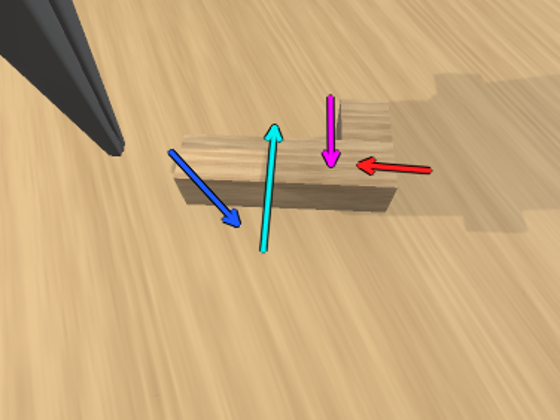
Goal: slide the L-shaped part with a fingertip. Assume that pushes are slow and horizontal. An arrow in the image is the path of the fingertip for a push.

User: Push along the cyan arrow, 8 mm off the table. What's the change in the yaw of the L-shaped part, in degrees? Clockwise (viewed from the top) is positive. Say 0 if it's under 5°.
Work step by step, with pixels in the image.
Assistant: The push goes from (263, 250) to (274, 127).
In the image, it goes mostly up.
The center of mass is at (304, 165). Projected to the push's height, it's at (303, 172).
The push's line passes left of the center of mass.
Pushing up, left of the center of mass, turns it clockwise.
Answer: 49
